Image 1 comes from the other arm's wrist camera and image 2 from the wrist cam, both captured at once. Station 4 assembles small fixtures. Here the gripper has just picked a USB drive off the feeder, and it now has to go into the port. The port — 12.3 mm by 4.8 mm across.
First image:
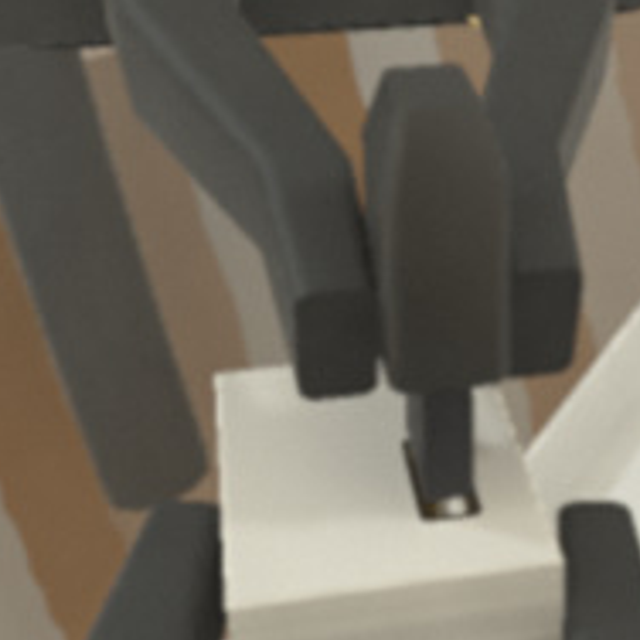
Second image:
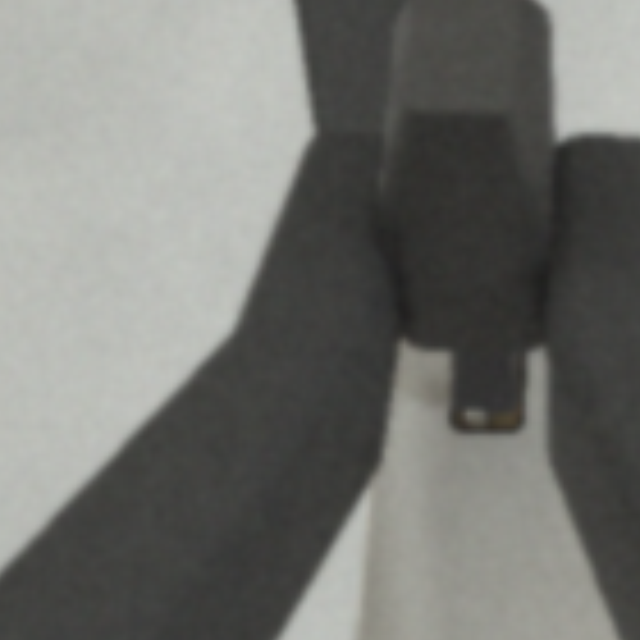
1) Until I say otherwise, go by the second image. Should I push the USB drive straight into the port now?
Yes. It's lined up and straight, so slide it straight in.
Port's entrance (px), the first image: (440, 476)
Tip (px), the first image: (439, 462)
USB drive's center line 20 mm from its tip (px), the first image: (434, 265)
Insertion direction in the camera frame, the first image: [0.01, 0.92, 0.38]
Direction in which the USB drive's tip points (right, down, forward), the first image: [0.00, 0.93, 0.38]
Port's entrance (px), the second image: (491, 349)
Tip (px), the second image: (491, 337)
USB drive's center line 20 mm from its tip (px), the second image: (477, 188)
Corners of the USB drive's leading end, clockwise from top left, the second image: (466, 264), (524, 265), (517, 414), (455, 414)
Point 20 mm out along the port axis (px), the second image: (479, 201)
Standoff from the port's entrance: 2 mm
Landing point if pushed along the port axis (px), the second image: (491, 348)
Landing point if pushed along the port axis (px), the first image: (439, 476)
